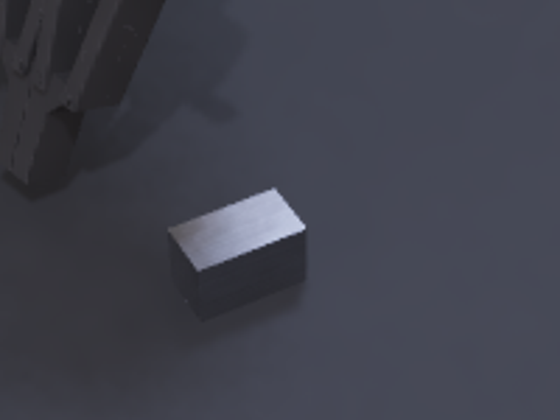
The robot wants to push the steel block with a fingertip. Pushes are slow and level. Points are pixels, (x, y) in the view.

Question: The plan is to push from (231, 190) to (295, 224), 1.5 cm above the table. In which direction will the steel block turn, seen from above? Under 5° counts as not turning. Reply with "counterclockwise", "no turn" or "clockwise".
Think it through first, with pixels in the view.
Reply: In the view, it goes mostly right.
The center of mass is at (238, 255). Projected to the push's height, it's at (238, 249).
The push's line passes above the center of mass.
Pushing right, above the center of mass, turns it clockwise.
Answer: clockwise
